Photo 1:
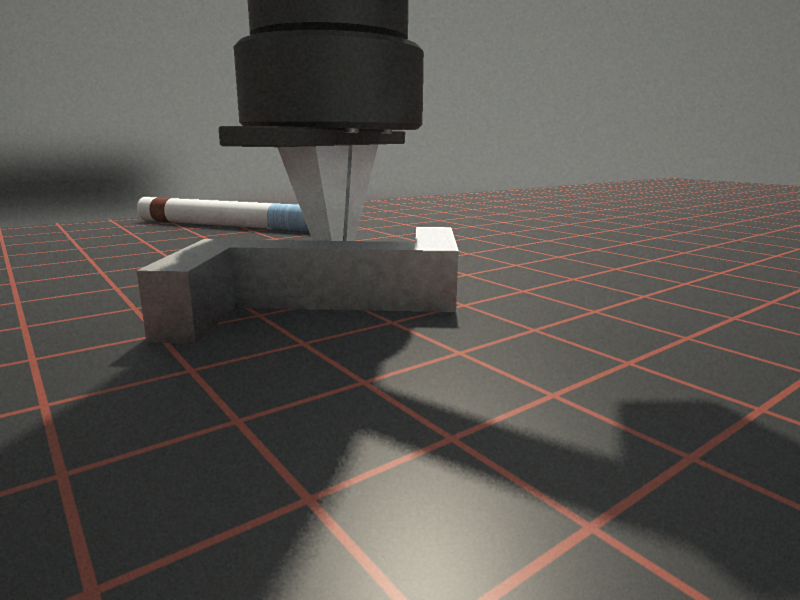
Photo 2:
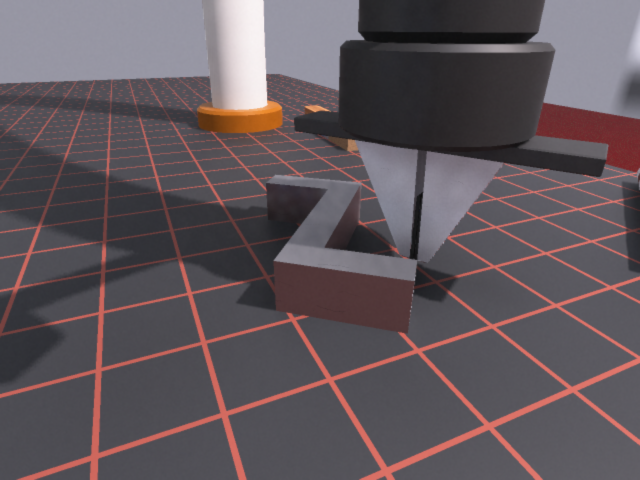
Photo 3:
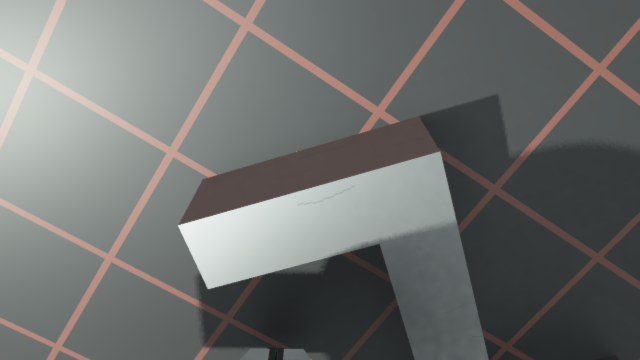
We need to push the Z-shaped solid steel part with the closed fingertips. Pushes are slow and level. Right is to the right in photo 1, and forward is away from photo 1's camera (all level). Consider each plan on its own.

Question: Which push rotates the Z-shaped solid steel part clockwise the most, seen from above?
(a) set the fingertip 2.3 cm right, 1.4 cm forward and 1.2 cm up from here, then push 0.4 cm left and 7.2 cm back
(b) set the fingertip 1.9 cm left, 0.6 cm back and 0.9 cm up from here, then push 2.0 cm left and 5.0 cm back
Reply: (a)

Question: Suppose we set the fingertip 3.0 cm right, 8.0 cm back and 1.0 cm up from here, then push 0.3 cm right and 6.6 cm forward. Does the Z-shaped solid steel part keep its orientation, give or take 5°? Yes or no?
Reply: No

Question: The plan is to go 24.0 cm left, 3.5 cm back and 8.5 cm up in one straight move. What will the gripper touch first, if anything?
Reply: Nothing

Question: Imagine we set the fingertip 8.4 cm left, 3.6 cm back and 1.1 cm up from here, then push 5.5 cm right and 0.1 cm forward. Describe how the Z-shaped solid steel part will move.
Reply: It slides along with almost no turn.

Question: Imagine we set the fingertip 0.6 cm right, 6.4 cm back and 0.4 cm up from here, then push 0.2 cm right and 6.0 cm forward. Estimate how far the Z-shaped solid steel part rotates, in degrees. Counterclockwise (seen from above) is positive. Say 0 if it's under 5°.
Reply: 34

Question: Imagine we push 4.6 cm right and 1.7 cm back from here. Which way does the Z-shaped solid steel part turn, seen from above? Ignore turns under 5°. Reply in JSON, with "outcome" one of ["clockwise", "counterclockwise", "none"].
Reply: {"outcome": "clockwise"}

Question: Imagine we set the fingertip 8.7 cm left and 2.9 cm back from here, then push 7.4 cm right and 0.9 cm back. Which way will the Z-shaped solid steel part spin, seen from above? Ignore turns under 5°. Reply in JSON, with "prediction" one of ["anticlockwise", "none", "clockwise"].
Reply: {"prediction": "none"}

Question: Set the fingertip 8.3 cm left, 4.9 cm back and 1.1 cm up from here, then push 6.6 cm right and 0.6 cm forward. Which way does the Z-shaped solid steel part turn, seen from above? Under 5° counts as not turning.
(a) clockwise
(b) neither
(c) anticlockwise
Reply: b

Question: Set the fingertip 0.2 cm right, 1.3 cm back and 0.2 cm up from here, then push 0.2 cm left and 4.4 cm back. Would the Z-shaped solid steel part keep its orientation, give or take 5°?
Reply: Yes.

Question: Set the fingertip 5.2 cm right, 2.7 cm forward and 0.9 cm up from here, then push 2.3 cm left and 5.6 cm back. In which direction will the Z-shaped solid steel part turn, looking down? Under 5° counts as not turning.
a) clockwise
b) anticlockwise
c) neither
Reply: a
